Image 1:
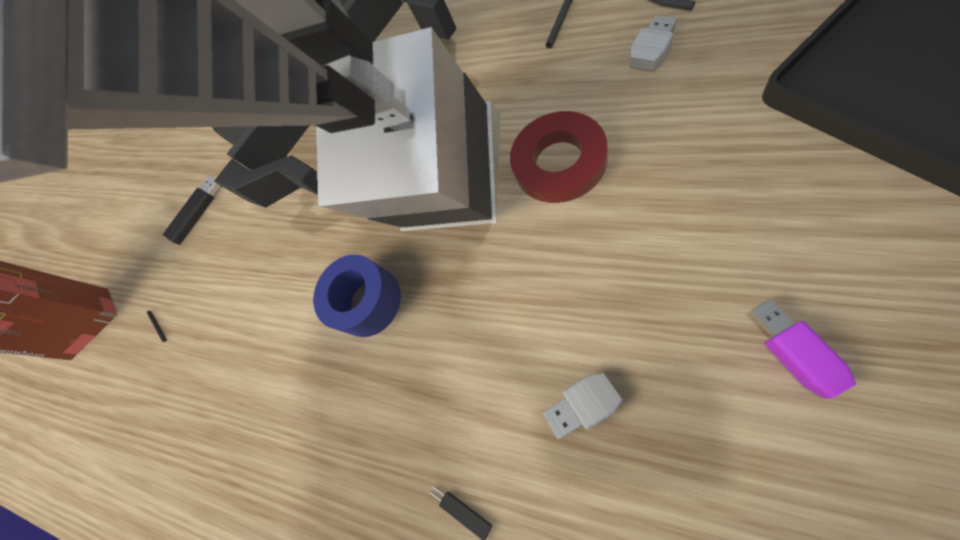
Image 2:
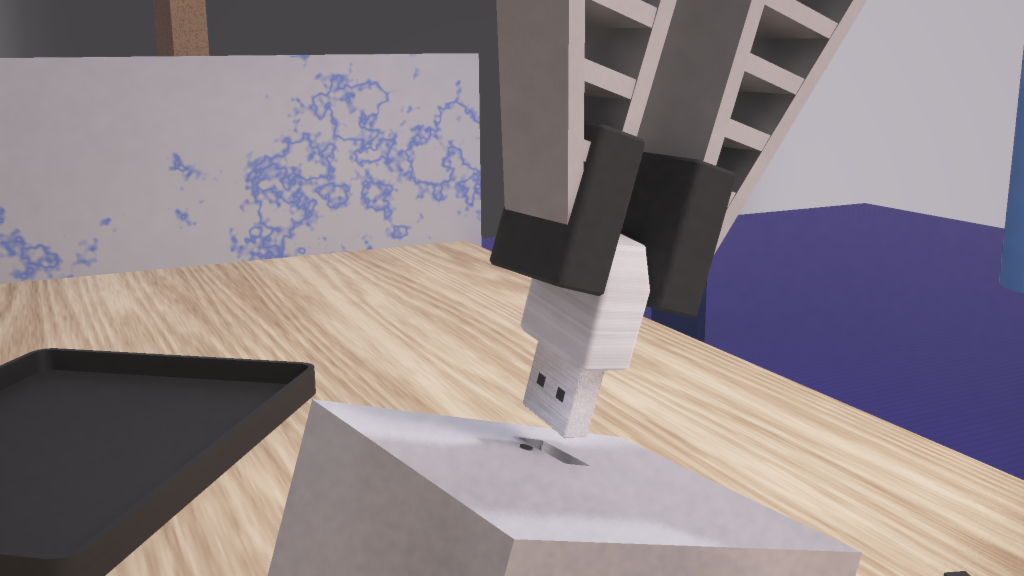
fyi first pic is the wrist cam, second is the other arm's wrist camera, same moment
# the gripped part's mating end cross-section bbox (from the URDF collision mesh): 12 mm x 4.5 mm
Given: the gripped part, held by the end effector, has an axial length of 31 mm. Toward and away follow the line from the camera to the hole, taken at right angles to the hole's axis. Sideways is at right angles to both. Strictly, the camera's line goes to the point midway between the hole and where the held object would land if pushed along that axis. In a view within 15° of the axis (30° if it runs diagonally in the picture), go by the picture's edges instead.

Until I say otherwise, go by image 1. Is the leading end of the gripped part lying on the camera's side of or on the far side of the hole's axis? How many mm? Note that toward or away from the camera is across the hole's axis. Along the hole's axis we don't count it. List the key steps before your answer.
Image 1: tip at [396, 119], hole at [398, 124]
Image 2: tip at [553, 420], hole at [553, 451]
Let g be the gap along the axis, d the offset away from image 1's camera, and s the offset downward in image 1
s ≈ -1.2 mm
In image 1 it looks 1.4 mm out along the axis: 0.56 g + 0.83 d + 0.01 s = 1.4
In image 2 it looks 4.6 mm out along the axis: 0.98 g - 0.19 d = 4.6
Solving: g = 4.4 mm, d = -1.3 mm
Answer: Camera's side, 1.3 mm
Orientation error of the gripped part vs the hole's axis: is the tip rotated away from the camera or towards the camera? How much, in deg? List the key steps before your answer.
Tip at [396, 119]
10 mm back along its center line: [378, 105]
If it were straight, that would be at [382, 108]
The difference has a component of 5.3 px away from the camera
At about 2.48 px/mm, that's 5.3 / 2.48 = 2.1 mm
Its back end leans asin(2.1 / 10) = 12° that way, so its tip points towards the camera
Answer: Towards, 12 deg
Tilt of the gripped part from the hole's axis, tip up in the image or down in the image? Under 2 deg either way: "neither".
neither
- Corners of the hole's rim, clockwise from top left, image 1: [383, 120], [413, 114], [413, 128], [383, 133]
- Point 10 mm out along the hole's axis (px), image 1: [384, 114]
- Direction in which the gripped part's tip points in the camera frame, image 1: [0.46, 0.16, 0.87]
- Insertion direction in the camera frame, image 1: [0.31, 0.03, 0.95]
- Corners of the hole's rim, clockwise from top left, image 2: [516, 437], [542, 440], [591, 466], [565, 463]
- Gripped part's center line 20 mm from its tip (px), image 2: [585, 299]
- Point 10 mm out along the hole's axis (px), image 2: [570, 388]
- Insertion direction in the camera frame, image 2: [-0.25, 0.97, 0.05]
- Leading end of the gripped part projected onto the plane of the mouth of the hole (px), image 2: [546, 447]
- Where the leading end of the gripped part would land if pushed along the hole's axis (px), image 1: [402, 123]
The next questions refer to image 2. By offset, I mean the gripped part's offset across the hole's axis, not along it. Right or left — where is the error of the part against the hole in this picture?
Left
